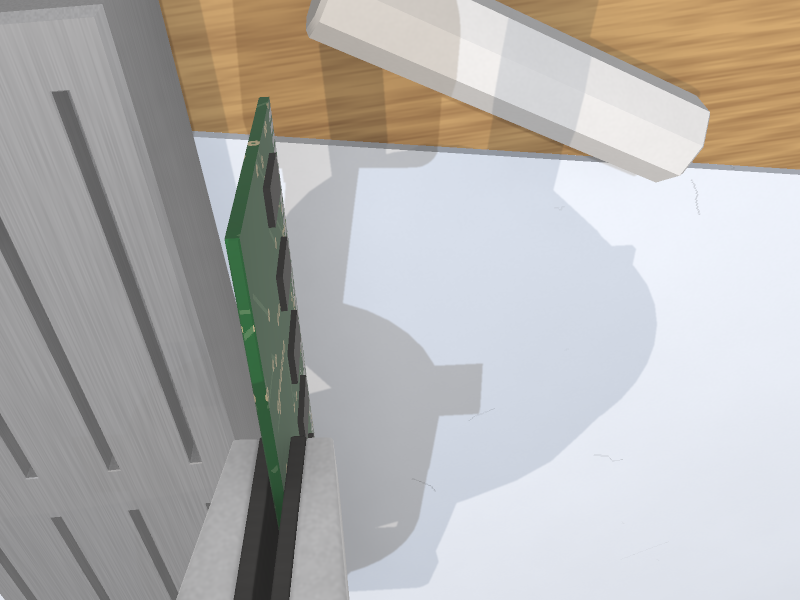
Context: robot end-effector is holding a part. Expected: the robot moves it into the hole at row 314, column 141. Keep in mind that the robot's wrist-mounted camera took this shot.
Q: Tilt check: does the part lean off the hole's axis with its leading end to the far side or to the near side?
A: Far side

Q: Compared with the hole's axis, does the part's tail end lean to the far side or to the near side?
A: Near side

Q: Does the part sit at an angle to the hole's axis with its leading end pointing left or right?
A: Right

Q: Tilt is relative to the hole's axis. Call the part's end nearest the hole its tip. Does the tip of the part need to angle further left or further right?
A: Further left

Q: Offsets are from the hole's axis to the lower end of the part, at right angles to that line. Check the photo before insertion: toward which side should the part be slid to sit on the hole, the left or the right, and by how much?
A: The left, 28.4 mm

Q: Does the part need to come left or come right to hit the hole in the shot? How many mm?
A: Left, 28.4 mm

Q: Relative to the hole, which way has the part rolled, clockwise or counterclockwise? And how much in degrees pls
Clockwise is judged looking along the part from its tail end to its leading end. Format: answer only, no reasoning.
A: 2° clockwise
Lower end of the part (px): x=296, y=330
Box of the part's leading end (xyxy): [260, 110, 321, 488]
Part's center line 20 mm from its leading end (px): x=291, y=402
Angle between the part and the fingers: 7°
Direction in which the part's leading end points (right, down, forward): [-0.07, -0.56, 0.83]
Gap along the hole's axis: 6.0 mm
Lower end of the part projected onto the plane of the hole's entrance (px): x=297, y=309
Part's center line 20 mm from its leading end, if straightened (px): x=292, y=412
